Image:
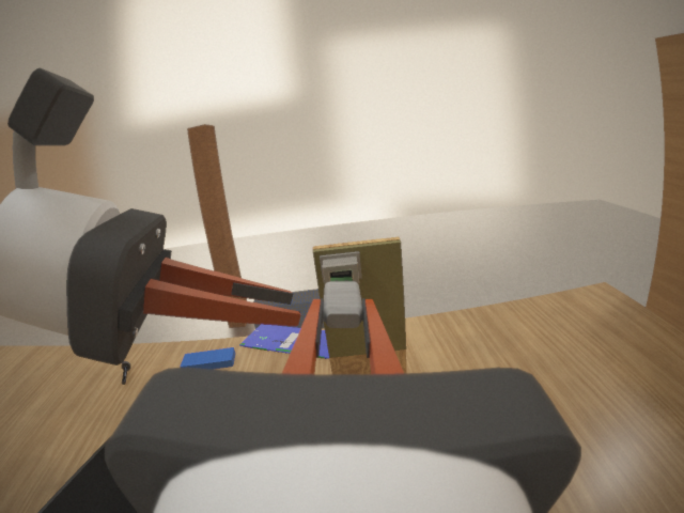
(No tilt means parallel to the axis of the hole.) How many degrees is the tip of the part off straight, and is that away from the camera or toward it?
2°, away from the camera
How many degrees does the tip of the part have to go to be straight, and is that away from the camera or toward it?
2°, toward the camera
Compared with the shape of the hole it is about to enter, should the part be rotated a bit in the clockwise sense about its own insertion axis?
No
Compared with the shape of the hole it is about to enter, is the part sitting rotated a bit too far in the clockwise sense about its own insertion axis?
Yes
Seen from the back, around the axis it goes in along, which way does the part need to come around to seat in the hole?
Counterclockwise
